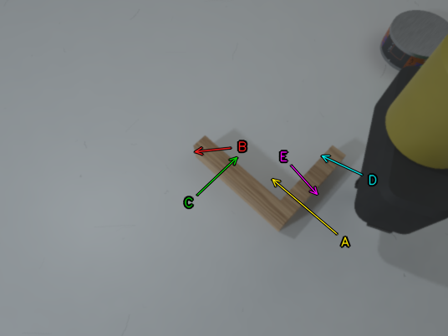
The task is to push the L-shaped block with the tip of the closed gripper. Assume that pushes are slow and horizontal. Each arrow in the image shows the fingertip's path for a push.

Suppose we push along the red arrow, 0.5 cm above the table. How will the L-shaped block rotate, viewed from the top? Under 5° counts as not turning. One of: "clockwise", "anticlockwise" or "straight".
anticlockwise

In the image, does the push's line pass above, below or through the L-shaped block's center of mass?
Above it

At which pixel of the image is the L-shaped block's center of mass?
(269, 182)
